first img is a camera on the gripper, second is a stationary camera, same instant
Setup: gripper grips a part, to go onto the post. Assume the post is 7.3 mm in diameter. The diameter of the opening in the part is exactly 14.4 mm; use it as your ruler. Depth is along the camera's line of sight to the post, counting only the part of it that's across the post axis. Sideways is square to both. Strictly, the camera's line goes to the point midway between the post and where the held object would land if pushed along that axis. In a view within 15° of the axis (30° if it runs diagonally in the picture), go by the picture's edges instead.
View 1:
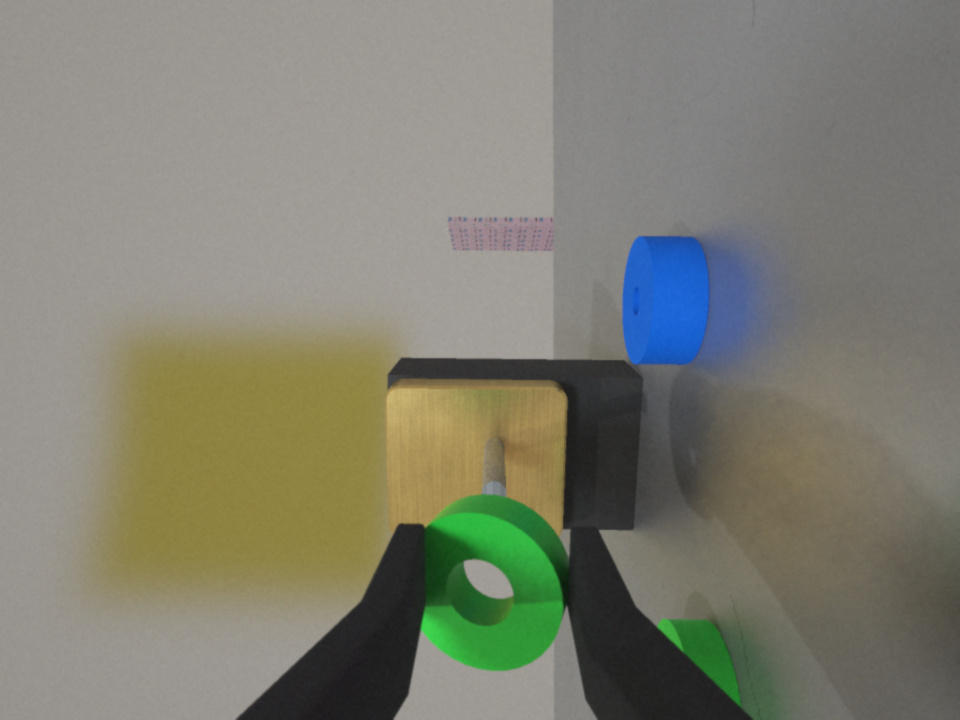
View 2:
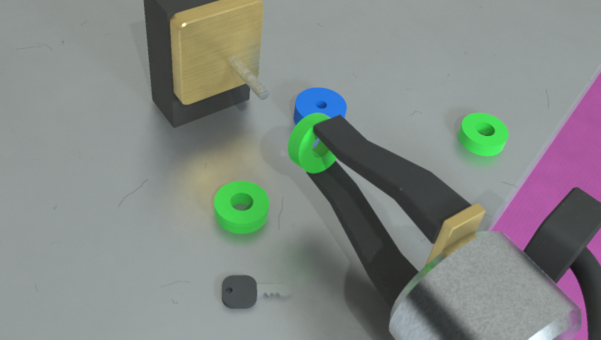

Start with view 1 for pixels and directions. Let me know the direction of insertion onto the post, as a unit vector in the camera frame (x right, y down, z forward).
[0.03, -0.20, 0.98]

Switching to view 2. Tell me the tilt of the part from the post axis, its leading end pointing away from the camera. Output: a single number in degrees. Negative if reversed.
12.7

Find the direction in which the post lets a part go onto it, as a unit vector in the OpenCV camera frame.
[-0.57, -0.65, 0.50]

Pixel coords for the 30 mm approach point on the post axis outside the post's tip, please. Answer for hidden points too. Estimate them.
[291, 124]

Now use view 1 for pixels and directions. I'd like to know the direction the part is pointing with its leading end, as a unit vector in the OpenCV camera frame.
[0.31, -0.15, 0.94]

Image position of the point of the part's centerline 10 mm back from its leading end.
[480, 591]

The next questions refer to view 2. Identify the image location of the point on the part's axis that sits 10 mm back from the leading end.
[321, 146]

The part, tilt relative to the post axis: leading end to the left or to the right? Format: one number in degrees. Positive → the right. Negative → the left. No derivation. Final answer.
-11.3

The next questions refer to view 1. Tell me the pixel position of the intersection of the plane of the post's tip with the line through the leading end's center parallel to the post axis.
[494, 483]

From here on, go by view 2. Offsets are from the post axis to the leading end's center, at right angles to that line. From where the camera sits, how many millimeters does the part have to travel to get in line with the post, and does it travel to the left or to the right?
2.5 mm, to the left

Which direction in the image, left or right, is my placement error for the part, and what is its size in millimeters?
Right, 2.5 mm

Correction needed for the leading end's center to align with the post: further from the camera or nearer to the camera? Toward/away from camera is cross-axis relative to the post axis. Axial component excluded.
Nearer

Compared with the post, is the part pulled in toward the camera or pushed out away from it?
Pushed out

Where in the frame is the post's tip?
[264, 95]

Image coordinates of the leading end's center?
[310, 139]

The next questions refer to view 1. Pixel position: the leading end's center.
[494, 567]

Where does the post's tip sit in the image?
[494, 493]

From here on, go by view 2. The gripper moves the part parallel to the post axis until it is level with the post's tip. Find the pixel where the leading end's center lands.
[268, 93]

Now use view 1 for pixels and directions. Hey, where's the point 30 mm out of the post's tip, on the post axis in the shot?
[494, 544]

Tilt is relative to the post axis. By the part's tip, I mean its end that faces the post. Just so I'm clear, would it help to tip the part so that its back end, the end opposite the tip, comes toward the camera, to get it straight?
No

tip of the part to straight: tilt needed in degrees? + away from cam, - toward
-2.9°

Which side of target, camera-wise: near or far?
Near.
